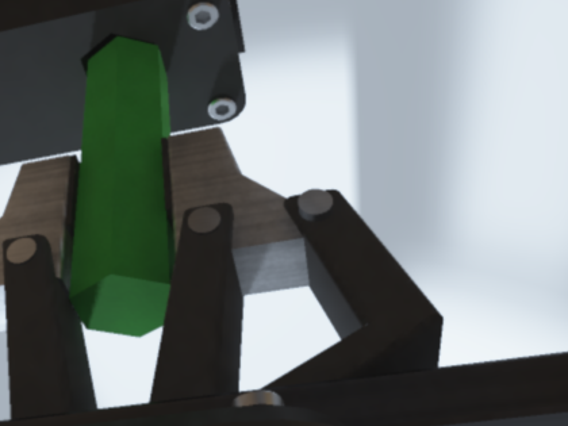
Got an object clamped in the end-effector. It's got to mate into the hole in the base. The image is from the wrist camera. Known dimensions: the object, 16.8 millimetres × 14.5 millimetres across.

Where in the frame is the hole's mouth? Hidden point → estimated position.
(122, 68)

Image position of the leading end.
(128, 69)

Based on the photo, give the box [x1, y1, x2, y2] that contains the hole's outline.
[81, 34, 162, 99]

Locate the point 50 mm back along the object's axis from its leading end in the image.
(126, 270)

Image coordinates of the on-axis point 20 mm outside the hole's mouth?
(122, 134)

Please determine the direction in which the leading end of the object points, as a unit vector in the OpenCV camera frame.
[0.01, -0.68, 0.73]

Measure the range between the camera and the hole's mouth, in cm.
13.8 cm

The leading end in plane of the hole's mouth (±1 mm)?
Yes

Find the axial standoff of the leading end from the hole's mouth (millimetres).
0 mm

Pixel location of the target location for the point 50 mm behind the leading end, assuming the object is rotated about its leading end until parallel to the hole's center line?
(130, 270)

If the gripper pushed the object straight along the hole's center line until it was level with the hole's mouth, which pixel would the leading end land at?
(128, 68)

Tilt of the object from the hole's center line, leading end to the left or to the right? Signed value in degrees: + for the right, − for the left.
0.7

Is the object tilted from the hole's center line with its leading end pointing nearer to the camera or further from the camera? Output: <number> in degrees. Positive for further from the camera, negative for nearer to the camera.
-0.2

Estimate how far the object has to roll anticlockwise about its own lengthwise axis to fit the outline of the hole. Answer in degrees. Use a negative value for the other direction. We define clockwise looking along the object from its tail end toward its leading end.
0.0
